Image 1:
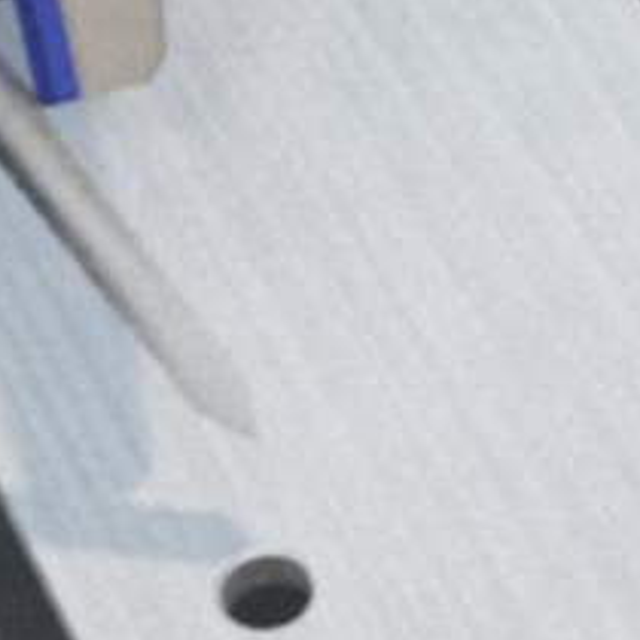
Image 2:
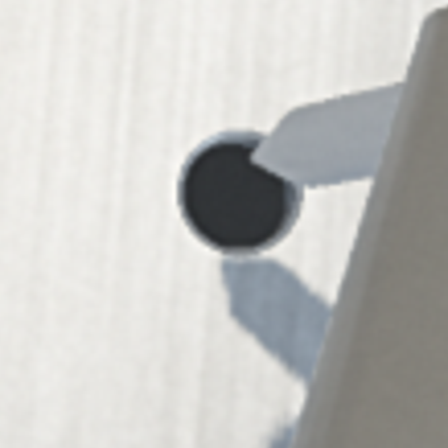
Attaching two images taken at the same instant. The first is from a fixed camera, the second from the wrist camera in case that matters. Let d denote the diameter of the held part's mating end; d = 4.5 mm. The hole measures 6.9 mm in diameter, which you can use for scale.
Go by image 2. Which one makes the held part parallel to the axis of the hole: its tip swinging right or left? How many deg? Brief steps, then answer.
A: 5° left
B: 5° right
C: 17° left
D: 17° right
Tip at [257, 157]
10 mm back along its center line: [338, 140]
If it were straight, that would be at [284, 134]
The difference has a component of 54.8 px right
At about 18.86 px/mm, that's 54.8 / 18.86 = 2.9 mm
Its back end leans asin(2.9 / 10) = 17° that way, so its tip points left
=> D
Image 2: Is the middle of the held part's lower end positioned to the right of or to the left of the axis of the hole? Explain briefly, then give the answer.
Tip at [257, 157], hole at [240, 192]
Gap along the axis ≈ 16.6 mm
Pushed straight in, it lands at [217, 189]
Its miss has a component of 22.7 px left
Scale that way ≈ 16.5 px/mm
Offset = 22.7 / 16.5 = 1.4 mm
=> left
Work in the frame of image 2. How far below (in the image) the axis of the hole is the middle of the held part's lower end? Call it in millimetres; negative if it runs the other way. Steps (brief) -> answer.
Tip at [257, 157], hole at [240, 192]
Gap along the axis ≈ 16.6 mm
Pushed straight in, it lands at [217, 189]
Its miss has a component of 1.8 px toward the top of the picture
Scale that way ≈ 16.5 px/mm
Offset = 1.8 / 16.5 = 0.1 mm
=> -0.1
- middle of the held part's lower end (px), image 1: [256, 437]
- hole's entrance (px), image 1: [266, 588]
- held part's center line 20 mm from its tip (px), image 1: [141, 289]
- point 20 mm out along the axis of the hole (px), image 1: [232, 414]
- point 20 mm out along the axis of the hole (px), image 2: [291, 152]
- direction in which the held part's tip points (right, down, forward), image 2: [-0.50, 0.13, 0.86]
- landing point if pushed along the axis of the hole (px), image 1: [284, 581]
